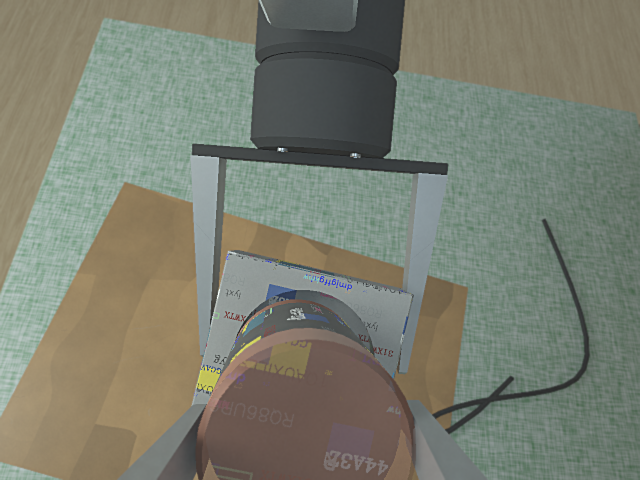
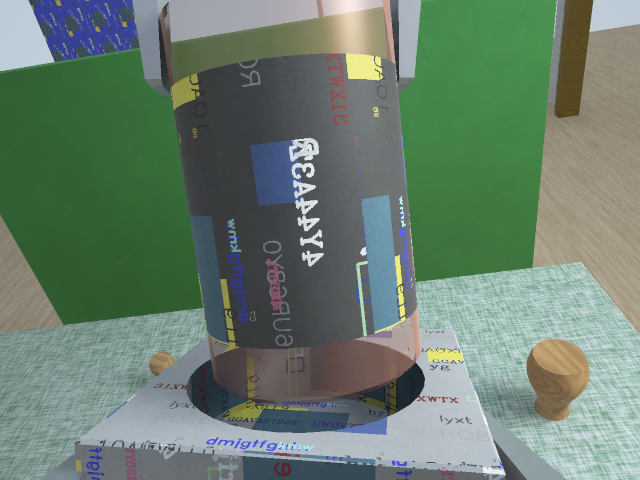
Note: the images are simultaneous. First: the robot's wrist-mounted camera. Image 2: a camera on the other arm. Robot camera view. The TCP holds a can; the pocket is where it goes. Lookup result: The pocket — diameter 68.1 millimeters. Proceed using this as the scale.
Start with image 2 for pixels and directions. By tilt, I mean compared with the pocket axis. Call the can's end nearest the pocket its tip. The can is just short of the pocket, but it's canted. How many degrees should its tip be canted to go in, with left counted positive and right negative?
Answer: +5°
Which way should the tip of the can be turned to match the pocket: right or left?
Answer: Left
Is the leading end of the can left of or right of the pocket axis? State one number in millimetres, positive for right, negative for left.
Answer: 3.4
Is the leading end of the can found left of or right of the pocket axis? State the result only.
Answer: Right
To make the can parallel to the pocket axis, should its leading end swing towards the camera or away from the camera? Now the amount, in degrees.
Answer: Towards, 1 deg
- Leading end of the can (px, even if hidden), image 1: (295, 363)
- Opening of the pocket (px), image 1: (303, 361)
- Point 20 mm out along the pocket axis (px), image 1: (301, 372)
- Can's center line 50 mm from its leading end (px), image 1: (300, 396)
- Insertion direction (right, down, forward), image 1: [0.00, 0.00, 1.00]
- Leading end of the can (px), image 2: (317, 358)
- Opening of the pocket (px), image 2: (306, 373)
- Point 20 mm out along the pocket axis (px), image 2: (304, 306)
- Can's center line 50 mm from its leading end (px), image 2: (297, 188)
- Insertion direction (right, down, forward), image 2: [0.02, 0.99, 0.11]
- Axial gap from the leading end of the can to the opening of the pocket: 4.3 mm
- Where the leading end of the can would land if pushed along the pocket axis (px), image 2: (318, 373)
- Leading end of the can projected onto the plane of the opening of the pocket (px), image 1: (296, 360)
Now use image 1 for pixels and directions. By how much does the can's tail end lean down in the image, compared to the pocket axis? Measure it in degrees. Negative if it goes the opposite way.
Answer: -1
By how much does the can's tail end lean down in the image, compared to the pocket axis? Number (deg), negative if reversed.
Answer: -1
